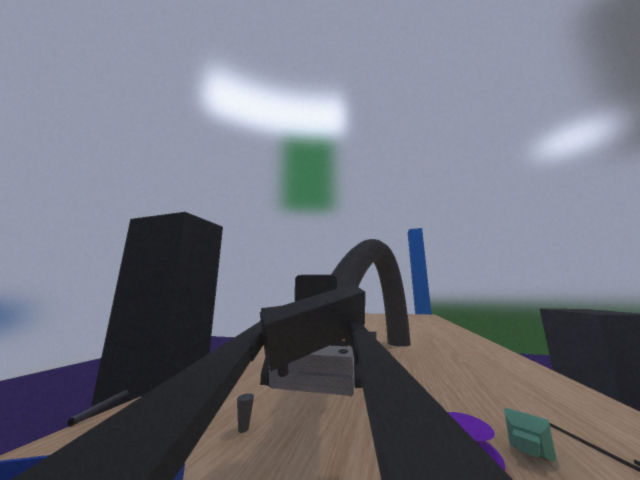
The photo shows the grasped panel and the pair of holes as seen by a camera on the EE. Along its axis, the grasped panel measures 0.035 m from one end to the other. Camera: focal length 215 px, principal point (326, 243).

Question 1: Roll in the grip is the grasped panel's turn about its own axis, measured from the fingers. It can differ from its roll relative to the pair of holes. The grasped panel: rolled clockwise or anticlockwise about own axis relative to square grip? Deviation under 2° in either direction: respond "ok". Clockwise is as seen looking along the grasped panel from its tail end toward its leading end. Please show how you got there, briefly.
Across its leading end, its midline runs from (278, 375) to (352, 341)
Square in the fingers, that would run from (277, 357) to (360, 357)
So it's rolled about 31° anticlockwise
=> anticlockwise
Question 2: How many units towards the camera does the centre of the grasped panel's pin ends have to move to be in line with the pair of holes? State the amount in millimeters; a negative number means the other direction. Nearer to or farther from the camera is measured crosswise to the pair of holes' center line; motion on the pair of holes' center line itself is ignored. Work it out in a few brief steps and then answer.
Leading end at (318, 357), pair of holes at (310, 349)
Gap along the axis ≈ 4.2 mm
Pushed straight in, it lands at (319, 364)
Its miss has a component of 15.9 px nearer to the camera
Scale that way ≈ 0.91 px/mm
Offset = 15.9 / 0.91 = 17.5 mm
=> -17.5
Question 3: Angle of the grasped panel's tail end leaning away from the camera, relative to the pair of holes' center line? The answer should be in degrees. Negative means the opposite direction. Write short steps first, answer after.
Leading end at (318, 357)
30 mm back along its center line: (316, 309)
If it were straight, that would be at (317, 302)
The difference has a component of 4.5 px nearer to the camera
At about 0.57 px/mm, that's 4.5 / 0.57 = 7.9 mm
Its tail end leans asin(7.9 / 30) = 15° that way, so its leading end points further from the camera
=> -15
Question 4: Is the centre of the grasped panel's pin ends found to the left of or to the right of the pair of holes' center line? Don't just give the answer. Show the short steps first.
Leading end at (318, 357), pair of holes at (310, 349)
Gap along the axis ≈ 4.2 mm
Pushed straight in, it lands at (319, 364)
Its miss has a component of 7.7 px to the right
Scale that way ≈ 1.71 px/mm
Offset = 7.7 / 1.71 = 4.5 mm
=> right
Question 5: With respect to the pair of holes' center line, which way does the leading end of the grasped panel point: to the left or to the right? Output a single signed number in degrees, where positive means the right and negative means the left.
1
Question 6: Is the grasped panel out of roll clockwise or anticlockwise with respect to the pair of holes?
anticlockwise
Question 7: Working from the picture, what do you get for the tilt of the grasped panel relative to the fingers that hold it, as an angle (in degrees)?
75°
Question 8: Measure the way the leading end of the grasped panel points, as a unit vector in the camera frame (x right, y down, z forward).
[0.02, 0.96, 0.27]
